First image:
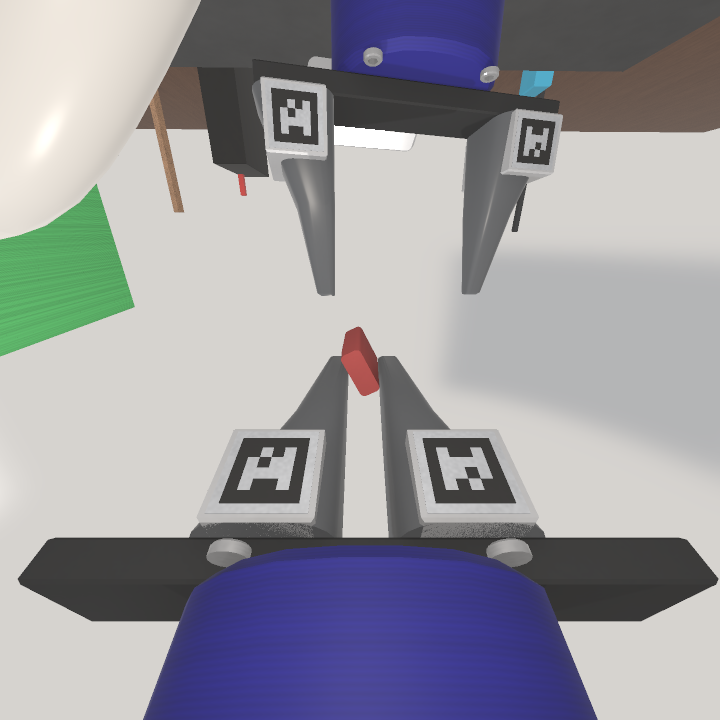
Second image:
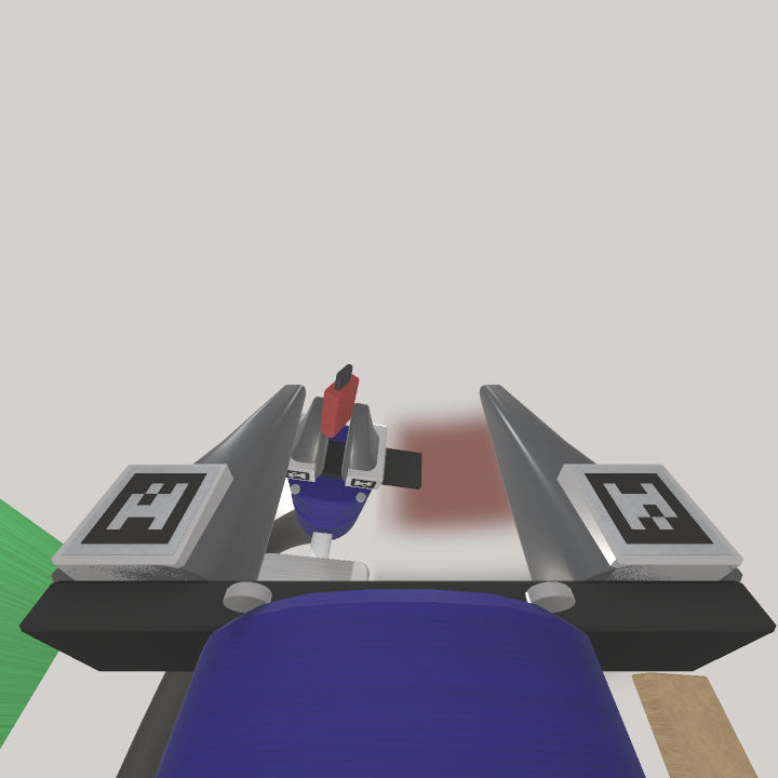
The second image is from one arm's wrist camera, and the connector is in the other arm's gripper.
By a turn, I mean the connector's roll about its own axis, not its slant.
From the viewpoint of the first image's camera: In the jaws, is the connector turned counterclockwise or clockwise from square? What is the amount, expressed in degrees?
Counterclockwise, 27 deg
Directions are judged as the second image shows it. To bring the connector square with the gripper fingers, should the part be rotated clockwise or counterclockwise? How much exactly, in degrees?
Counterclockwise, 27 deg
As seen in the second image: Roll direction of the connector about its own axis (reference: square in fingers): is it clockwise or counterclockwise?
Clockwise
